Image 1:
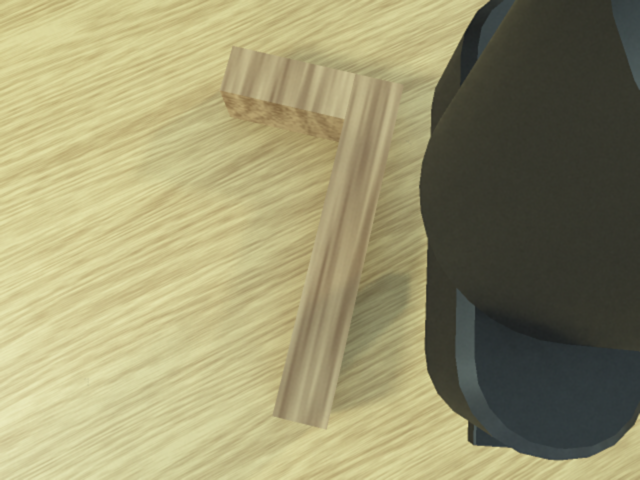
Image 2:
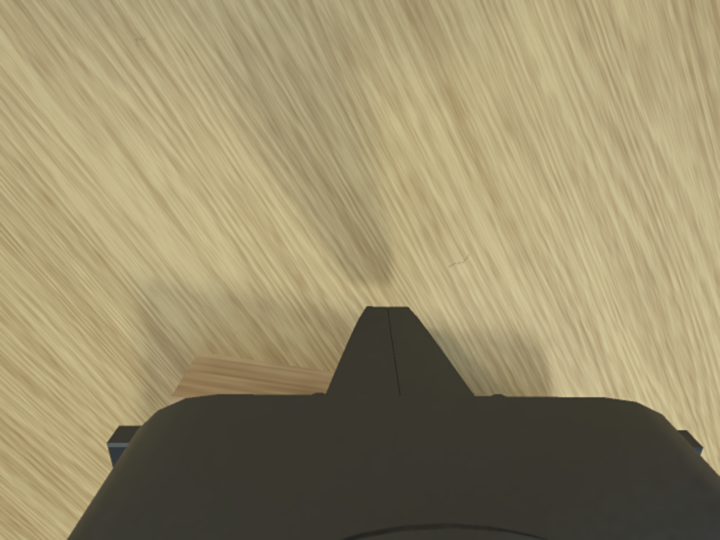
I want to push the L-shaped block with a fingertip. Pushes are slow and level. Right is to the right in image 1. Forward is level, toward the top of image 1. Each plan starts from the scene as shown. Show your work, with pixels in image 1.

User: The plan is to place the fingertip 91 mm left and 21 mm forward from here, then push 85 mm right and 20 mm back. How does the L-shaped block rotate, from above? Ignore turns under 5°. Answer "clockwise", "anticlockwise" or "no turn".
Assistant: Center of mass: (325, 203)
Path: (223, 209) to (422, 256)
Looking along the push, its line passes 12 mm right of the center of mass.
Pushing on the right turns it counterclockwise.
Answer: anticlockwise

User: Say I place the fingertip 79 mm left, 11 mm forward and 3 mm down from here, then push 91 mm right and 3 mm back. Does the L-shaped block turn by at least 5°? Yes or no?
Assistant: Center of mass: (325, 203)
Path: (252, 232) to (463, 239)
Looking along the push, its line passes 13 mm right of the center of mass.
Pushing on the right turns it counterclockwise.
Answer: Yes

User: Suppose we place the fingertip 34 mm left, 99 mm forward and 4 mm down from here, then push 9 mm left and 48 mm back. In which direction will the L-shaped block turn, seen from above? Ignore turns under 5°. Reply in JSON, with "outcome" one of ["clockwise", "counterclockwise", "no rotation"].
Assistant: Center of mass: (325, 203)
Path: (353, 47) to (335, 147)
The line of the push goes through the center of mass.
That leaves almost no lever to turn it.
Answer: {"outcome": "no rotation"}

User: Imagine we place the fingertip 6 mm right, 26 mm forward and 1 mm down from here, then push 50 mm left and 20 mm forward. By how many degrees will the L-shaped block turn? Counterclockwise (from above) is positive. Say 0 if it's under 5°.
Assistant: Center of mass: (325, 203)
Path: (448, 199) to (332, 155)
Looking along the push, its line passes 22 mm right of the center of mass.
Pushing on the right turns it counterclockwise.
Answer: 18

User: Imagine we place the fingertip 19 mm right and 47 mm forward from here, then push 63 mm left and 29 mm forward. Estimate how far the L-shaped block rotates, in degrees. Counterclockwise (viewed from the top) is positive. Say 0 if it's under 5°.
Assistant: Center of mass: (325, 203)
Path: (476, 151) to (332, 88)
Looking along the push, its line passes 50 mm right of the center of mass.
Pushing on the right turns it counterclockwise.
Answer: 22
